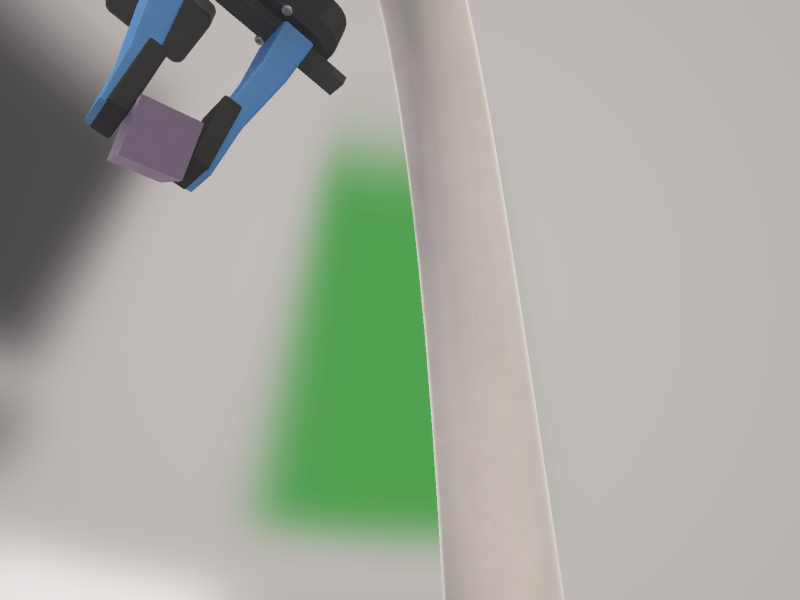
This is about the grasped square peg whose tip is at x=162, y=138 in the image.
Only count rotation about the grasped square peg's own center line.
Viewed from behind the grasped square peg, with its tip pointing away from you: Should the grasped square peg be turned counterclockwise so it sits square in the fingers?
yes

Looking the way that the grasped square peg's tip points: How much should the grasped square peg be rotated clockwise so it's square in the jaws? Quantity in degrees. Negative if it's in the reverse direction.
-12

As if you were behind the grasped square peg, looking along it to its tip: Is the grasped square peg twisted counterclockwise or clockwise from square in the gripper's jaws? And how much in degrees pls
12 deg clockwise

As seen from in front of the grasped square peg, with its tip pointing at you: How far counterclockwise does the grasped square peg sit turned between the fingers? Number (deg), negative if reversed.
12
